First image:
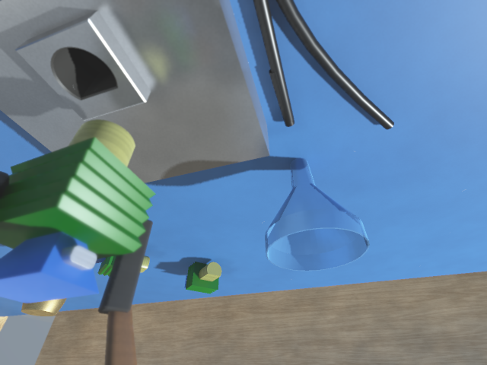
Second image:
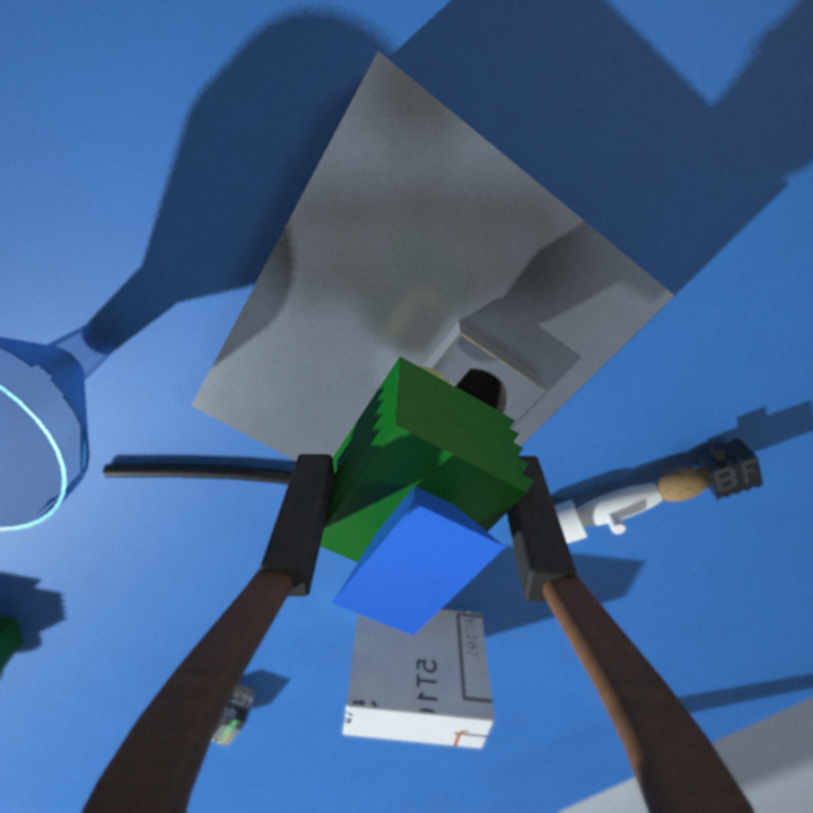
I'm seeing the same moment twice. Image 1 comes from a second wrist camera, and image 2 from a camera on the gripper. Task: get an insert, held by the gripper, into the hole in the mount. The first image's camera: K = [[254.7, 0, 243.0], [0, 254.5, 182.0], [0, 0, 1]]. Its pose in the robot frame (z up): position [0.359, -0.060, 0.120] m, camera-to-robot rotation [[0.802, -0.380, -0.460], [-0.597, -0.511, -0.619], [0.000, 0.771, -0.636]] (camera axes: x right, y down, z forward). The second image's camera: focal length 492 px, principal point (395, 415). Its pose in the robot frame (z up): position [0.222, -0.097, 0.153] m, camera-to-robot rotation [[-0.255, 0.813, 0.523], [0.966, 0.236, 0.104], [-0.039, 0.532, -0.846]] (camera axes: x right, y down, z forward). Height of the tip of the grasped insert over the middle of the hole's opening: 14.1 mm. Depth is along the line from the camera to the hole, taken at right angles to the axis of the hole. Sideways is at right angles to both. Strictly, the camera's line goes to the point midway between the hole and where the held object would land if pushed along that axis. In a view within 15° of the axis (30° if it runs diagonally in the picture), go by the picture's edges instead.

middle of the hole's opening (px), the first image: (85, 78)
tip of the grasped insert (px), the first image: (108, 139)
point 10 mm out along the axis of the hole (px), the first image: (73, 93)
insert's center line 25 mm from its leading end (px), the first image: (81, 192)
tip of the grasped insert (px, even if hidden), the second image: (415, 399)
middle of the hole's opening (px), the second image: (469, 402)
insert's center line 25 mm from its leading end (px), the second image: (415, 460)
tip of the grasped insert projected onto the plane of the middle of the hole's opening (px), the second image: (415, 373)
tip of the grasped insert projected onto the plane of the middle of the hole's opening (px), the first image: (120, 116)
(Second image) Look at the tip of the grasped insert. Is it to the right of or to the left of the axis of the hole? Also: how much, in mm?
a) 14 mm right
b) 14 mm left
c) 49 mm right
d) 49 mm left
b
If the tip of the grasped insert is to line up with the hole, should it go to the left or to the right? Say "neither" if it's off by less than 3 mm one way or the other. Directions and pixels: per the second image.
right
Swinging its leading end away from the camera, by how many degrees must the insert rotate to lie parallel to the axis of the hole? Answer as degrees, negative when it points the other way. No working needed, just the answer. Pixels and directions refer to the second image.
0
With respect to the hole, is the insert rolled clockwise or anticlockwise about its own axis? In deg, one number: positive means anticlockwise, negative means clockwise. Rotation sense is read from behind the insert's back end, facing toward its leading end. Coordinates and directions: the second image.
3
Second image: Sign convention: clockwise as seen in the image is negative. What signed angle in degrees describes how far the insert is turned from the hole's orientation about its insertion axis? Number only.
3
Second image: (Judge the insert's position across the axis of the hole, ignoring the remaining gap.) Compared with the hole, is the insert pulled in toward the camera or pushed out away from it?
Pulled in
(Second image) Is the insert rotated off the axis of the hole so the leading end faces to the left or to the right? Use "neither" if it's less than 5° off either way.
neither
